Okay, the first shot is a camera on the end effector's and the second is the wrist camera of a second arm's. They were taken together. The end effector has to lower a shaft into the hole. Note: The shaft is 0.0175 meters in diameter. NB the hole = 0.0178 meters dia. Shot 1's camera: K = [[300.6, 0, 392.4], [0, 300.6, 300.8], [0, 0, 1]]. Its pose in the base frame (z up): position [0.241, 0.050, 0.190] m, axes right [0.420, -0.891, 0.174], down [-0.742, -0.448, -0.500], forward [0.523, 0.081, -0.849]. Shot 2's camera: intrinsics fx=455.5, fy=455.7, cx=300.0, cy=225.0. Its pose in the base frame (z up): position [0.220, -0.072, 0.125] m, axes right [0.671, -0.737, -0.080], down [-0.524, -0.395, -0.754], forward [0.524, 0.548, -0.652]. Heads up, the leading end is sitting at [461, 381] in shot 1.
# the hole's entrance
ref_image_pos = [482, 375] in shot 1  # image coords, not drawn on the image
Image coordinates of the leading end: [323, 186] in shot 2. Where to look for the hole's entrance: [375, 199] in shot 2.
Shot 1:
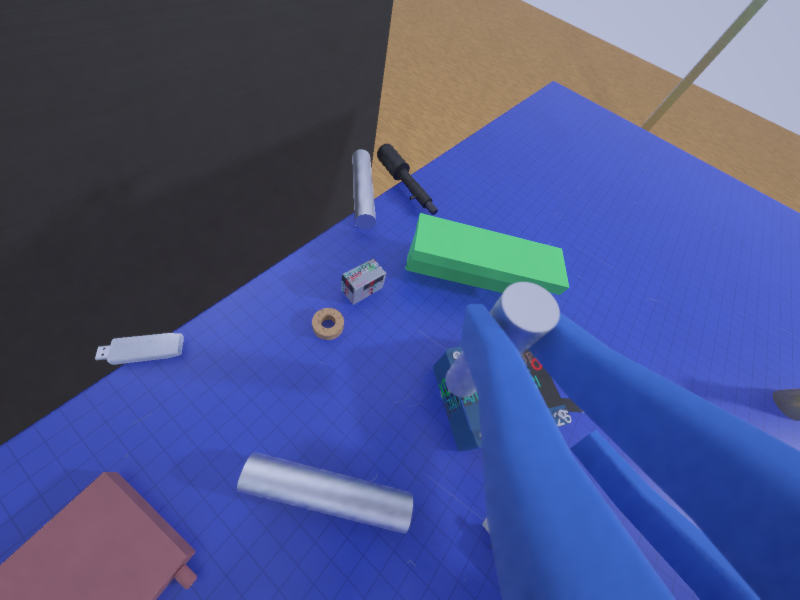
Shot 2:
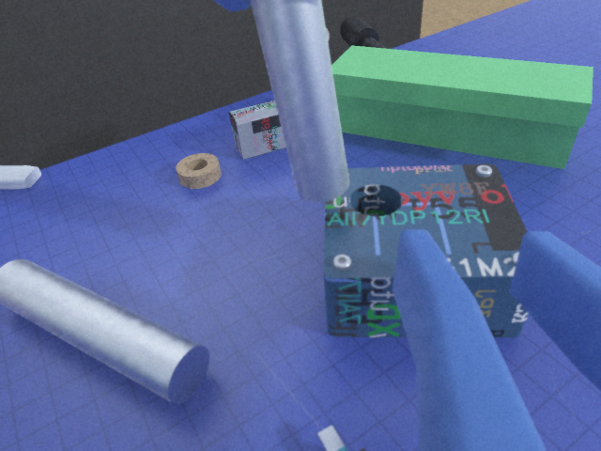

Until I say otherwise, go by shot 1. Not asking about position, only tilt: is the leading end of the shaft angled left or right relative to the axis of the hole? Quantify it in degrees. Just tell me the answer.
7° right
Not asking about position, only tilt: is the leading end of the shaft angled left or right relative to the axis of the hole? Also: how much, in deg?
7° right
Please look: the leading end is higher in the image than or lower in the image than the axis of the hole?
lower
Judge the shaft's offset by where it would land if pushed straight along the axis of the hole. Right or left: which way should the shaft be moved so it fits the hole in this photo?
right
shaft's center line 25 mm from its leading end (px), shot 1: [474, 366]
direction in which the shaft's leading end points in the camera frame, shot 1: [-0.06, 0.50, 0.86]
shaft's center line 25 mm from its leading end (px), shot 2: [309, 116]
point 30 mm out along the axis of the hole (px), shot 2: [378, 119]
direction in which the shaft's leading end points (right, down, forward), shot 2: [0.19, 0.76, 0.62]
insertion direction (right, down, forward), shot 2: [0.08, 0.75, 0.65]
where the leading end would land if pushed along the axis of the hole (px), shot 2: [324, 205]
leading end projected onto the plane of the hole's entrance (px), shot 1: [456, 384]
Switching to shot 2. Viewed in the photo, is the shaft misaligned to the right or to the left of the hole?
Left
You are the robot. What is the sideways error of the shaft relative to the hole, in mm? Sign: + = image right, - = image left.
-17 mm
